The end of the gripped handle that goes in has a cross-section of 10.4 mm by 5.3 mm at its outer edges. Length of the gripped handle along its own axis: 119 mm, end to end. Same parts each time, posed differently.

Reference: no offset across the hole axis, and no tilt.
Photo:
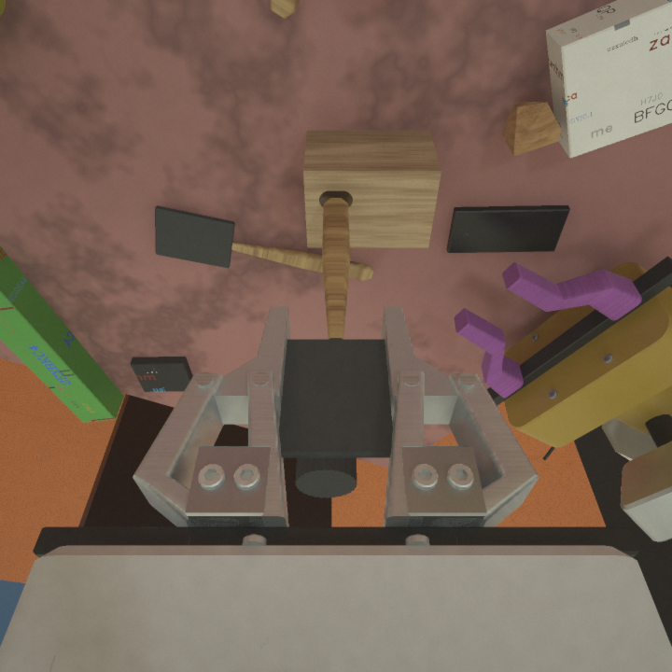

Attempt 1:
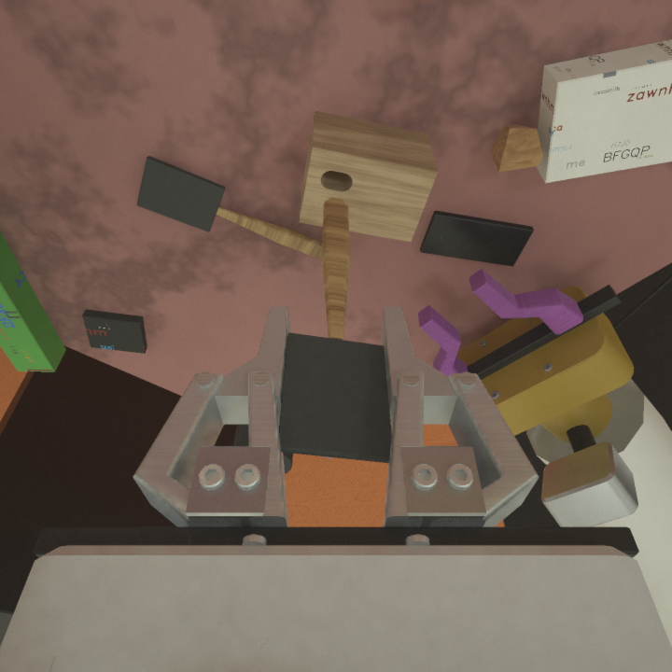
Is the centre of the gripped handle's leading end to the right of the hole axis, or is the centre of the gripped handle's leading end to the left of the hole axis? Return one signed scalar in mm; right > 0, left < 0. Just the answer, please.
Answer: -0.3

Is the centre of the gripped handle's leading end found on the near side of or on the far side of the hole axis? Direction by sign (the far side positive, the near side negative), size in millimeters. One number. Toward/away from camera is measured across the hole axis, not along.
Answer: 0.0

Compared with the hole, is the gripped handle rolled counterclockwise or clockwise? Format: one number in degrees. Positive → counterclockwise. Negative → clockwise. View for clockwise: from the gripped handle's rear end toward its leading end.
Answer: 0

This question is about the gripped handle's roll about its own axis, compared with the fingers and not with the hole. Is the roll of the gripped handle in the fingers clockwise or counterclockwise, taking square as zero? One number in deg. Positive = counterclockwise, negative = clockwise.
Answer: -12

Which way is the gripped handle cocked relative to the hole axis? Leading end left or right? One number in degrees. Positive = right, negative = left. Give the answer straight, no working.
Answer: 0
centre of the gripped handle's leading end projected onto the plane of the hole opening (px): (336, 181)

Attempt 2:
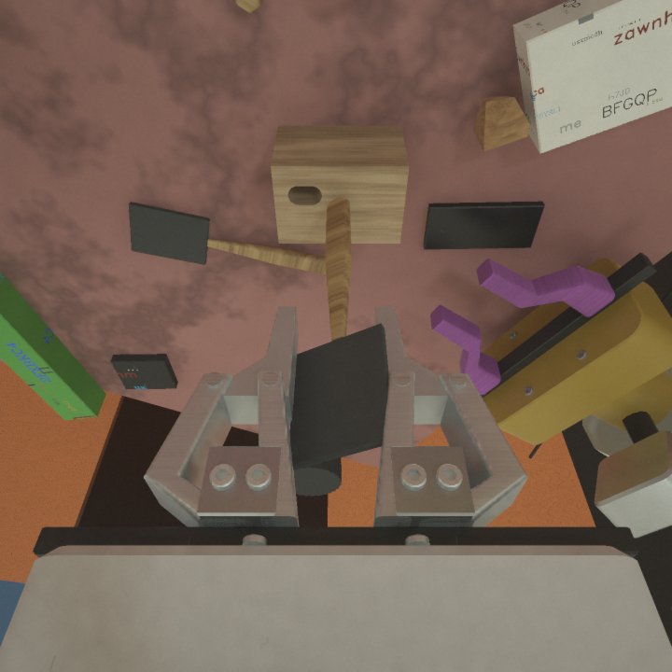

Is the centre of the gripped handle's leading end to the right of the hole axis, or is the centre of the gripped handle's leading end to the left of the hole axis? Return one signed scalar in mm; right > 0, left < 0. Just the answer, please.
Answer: +13.9

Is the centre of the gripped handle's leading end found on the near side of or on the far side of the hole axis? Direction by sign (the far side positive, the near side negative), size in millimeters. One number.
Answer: +0.9

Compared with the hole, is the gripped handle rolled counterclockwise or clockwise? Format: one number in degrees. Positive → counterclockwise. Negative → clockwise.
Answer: +29

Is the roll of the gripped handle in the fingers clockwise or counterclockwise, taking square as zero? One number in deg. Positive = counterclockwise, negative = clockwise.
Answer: +29

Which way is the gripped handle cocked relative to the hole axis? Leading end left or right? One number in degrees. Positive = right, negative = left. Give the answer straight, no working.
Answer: 0
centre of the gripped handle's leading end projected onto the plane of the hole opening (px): (338, 199)

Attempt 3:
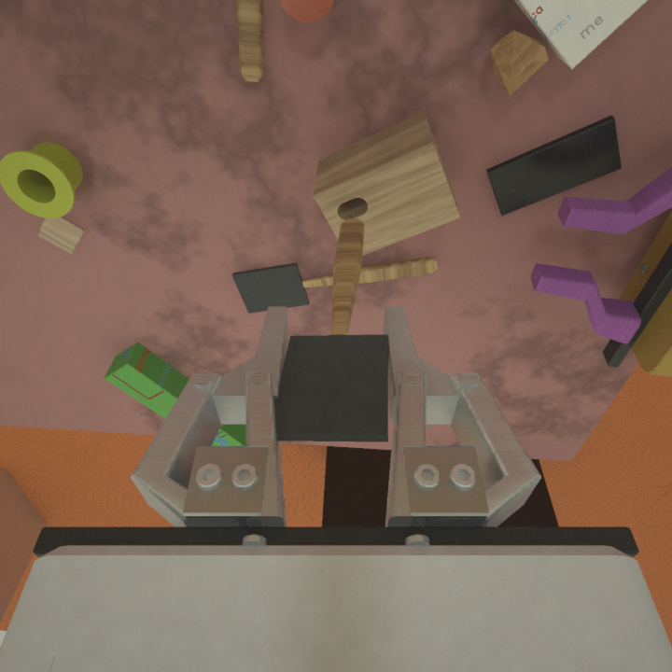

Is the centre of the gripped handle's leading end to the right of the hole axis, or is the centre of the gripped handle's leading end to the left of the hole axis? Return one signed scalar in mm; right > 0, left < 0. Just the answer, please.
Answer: +0.4

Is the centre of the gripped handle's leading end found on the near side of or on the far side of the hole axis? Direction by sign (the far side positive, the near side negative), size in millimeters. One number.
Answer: -0.2

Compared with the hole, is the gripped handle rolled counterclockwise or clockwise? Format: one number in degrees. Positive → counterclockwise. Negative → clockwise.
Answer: -21

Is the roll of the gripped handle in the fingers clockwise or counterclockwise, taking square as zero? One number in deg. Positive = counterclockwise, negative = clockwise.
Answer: +5

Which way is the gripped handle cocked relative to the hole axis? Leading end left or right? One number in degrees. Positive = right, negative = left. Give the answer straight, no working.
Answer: +2
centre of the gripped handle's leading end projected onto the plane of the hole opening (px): (353, 208)

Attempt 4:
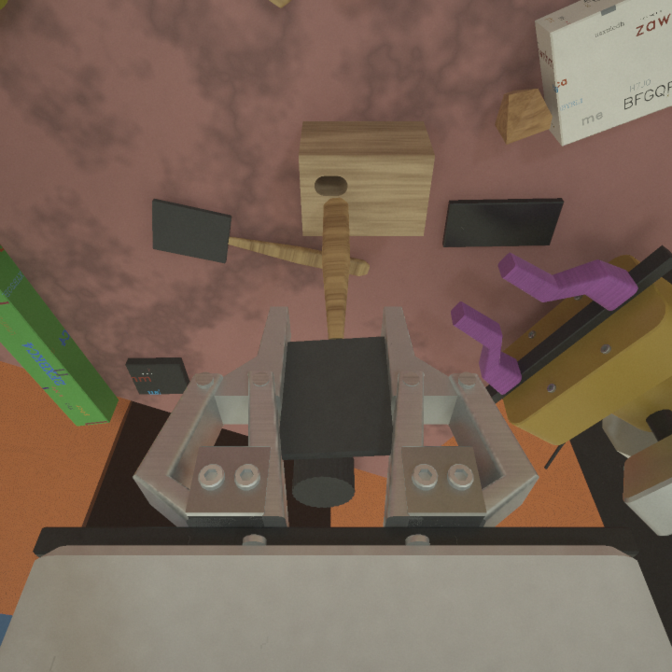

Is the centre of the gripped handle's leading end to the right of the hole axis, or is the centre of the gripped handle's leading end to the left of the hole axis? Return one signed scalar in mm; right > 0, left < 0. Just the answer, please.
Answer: +2.1

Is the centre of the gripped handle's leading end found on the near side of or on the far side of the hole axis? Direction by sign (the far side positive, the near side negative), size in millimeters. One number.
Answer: +3.4

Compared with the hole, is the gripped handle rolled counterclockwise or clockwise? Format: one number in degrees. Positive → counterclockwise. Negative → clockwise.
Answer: +5

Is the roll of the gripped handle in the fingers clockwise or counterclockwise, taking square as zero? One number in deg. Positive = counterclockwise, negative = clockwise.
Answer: +5

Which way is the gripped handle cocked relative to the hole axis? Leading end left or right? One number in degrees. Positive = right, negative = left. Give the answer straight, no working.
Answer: 0
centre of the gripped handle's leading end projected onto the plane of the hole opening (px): (335, 193)

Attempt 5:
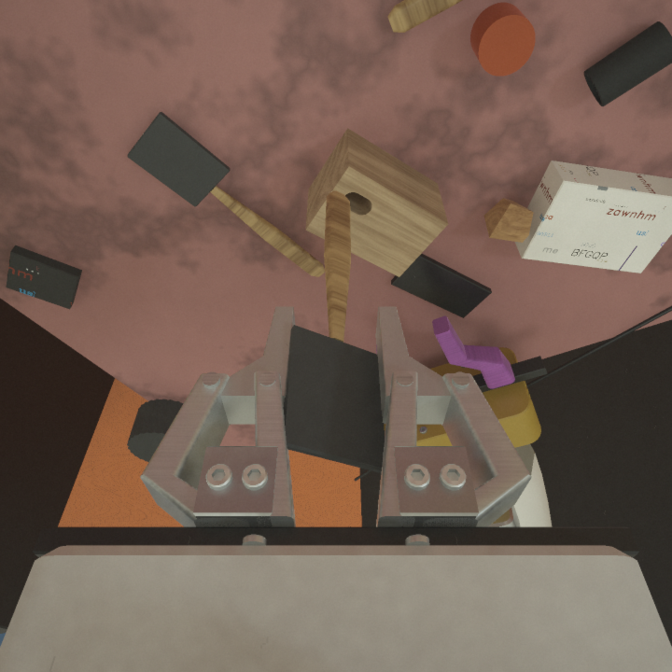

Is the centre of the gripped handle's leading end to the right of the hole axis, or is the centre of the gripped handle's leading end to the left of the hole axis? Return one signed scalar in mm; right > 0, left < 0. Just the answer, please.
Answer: -8.1

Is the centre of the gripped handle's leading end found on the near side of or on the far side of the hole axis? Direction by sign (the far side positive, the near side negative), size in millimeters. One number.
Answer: -12.7

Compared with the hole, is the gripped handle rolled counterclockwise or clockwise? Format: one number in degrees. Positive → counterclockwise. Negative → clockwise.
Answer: +3

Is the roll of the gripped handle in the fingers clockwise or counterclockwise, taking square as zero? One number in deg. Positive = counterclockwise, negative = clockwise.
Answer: -28

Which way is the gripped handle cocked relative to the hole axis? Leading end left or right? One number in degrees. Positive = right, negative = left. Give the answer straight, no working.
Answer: +1
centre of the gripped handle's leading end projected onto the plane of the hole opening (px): (338, 179)

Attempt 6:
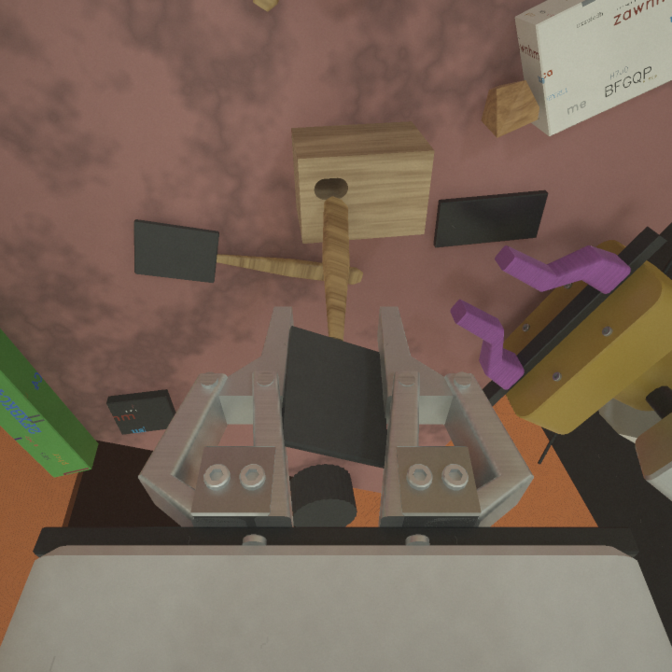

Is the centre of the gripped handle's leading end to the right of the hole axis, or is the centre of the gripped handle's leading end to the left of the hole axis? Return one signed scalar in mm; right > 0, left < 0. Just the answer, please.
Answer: +0.4

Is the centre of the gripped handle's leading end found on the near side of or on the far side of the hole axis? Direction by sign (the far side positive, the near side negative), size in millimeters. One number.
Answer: +5.6

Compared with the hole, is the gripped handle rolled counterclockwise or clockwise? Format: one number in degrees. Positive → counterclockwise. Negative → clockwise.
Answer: -24

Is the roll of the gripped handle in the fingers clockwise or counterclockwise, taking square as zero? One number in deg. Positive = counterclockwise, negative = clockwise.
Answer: -24

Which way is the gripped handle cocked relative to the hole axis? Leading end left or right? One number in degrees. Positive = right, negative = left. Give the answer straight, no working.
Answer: +9
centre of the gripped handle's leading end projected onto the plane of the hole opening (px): (335, 200)
